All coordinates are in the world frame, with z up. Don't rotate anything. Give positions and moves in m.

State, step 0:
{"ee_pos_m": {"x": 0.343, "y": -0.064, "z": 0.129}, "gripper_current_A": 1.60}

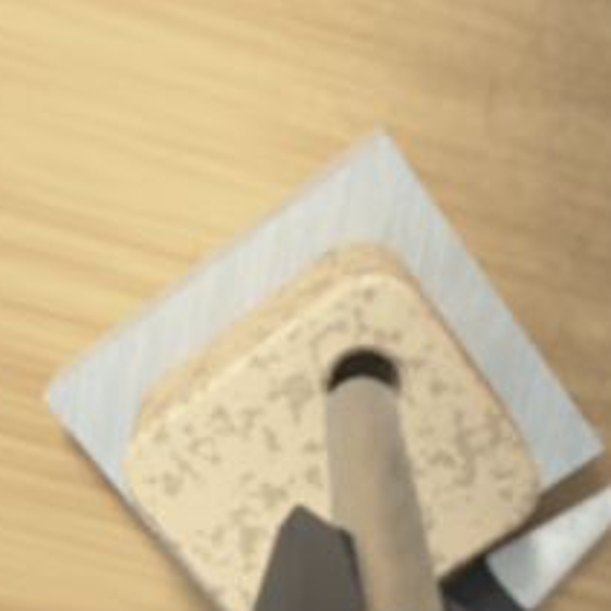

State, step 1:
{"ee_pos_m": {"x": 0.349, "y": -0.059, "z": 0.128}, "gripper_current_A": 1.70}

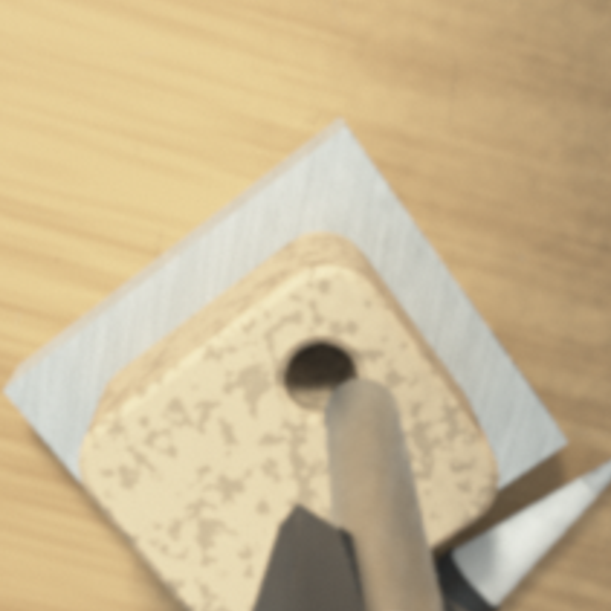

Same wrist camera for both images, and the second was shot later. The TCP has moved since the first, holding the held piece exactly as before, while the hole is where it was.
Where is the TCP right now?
{"x": 0.349, "y": -0.059, "z": 0.128}
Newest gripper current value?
1.70 A
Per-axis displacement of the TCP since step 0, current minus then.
{"x": 0.006, "y": 0.005, "z": -0.001}
